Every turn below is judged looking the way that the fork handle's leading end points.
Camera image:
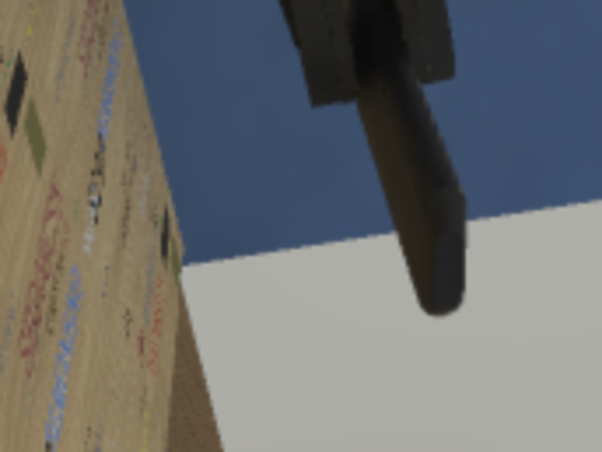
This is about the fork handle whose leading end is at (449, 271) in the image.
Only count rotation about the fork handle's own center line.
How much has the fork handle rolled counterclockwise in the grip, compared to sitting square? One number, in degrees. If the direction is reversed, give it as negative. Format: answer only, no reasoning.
+10.3
